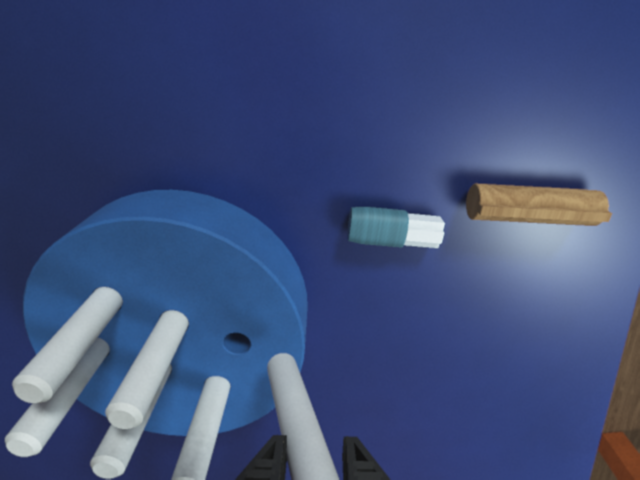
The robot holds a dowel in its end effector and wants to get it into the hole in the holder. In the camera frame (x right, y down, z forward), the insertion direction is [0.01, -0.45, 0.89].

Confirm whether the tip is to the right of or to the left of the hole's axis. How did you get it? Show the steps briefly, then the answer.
Tip at (281, 364), hole at (236, 343)
Gap along the axis ≈ 12.3 mm
Pushed straight in, it lands at (284, 343)
Its miss has a component of 46.2 px to the right
Scale that way ≈ 2.42 px/mm
Offset = 46.2 / 2.42 = 19.1 mm
=> Right

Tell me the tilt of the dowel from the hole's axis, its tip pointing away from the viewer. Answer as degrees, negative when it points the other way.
19

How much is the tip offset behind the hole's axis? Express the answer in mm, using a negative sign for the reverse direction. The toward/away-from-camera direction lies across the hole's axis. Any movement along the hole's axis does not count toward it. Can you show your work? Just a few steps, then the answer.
Tip at (281, 364), hole at (236, 343)
Gap along the axis ≈ 12.3 mm
Pushed straight in, it lands at (284, 343)
Its miss has a component of 9.2 px toward the viewer
Scale that way ≈ 1.85 px/mm
Offset = 9.2 / 1.85 = 5.0 mm
=> -5.0
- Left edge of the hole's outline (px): (223, 341)
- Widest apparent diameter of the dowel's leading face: 21 px
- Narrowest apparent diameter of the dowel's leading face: 19 px
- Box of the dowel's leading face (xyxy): [270, 355, 291, 374]
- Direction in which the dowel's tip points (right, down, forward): [-0.24, -0.18, 0.95]
